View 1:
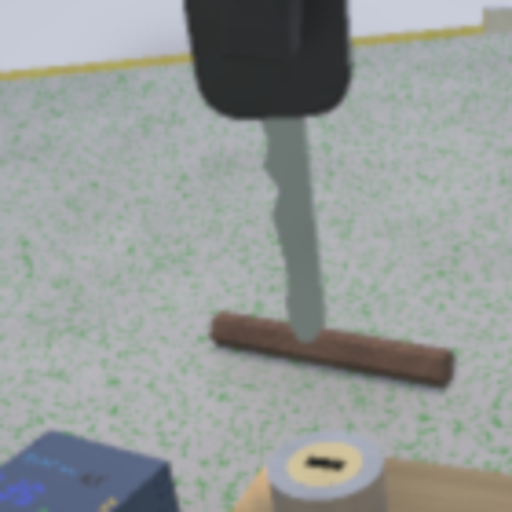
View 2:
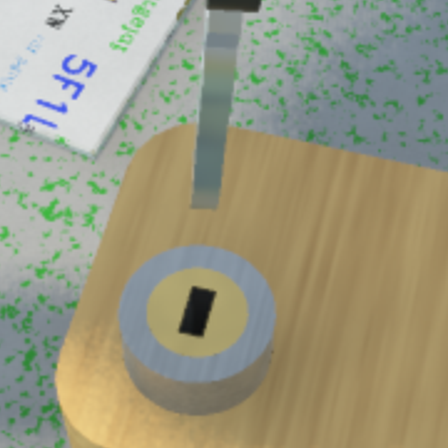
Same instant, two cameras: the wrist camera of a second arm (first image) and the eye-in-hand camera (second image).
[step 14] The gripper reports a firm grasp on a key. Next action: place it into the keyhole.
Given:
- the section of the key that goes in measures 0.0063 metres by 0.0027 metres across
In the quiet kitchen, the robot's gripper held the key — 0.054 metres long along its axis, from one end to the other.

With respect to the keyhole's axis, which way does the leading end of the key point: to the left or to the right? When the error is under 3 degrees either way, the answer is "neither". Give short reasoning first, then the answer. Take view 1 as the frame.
Leading end at [307, 337]
30 mm back along its center line: [283, 142]
If it were straight, that would be at [282, 137]
The difference has a component of 0.1 px to the right
At about 7.58 px/mm, that's 0.1 / 7.58 = 0.0 mm
Its tail end leans asin(0.0 / 30) = 0° that way
Answer: neither

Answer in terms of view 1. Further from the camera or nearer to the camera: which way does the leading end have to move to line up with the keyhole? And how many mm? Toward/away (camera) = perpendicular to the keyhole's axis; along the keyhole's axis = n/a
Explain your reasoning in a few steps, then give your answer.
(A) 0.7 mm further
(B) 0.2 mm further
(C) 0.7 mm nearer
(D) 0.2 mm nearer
View 1: leading end at [307, 337], keyhole at [325, 463]
View 2: leading end at [203, 201], keyhole at [197, 311]
Let g be the gap along the axis, d the offset away from view 1's camera, and s the offset to the right in view 1
s ≈ -0.3 mm
In view 1 it looks 18.9 mm out along the axis: 0.82 g + 0.57 d = 18.9
In view 2 it looks 0.7 mm across the axis (right is positive): -0.98 d - 0.18 s = 0.7
Solving: g = 23.5 mm, d = -0.7 mm
Answer: A

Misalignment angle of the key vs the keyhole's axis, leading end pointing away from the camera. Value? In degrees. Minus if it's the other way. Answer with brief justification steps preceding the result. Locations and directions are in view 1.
Leading end at [307, 337]
30 mm back along its center line: [283, 142]
If it were straight, that would be at [282, 137]
The difference has a component of 4.1 px nearer to the camera
At about 2.2 px/mm, that's 4.1 / 2.2 = 1.9 mm
Its tail end leans asin(1.9 / 30) = 4° that way, so its leading end points further from the camera
Answer: 4

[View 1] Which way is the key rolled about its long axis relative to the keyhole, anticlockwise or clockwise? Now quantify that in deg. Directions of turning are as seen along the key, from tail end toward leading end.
14 degrees anticlockwise

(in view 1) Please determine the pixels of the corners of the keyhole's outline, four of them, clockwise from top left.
[309, 455], [347, 460], [341, 472], [302, 466]

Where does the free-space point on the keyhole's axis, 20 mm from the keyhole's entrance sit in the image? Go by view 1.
[311, 355]

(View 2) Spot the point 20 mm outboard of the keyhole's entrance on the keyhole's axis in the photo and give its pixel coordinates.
[196, 218]

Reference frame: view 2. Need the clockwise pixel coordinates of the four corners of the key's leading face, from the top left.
[190, 193], [217, 194], [216, 210], [190, 208]

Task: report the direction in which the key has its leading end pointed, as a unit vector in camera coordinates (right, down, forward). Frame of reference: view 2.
[-0.10, 0.49, 0.87]

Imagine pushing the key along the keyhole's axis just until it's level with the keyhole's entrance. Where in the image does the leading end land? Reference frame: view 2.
[203, 313]

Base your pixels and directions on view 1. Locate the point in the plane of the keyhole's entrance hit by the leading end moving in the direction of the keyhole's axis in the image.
[323, 466]
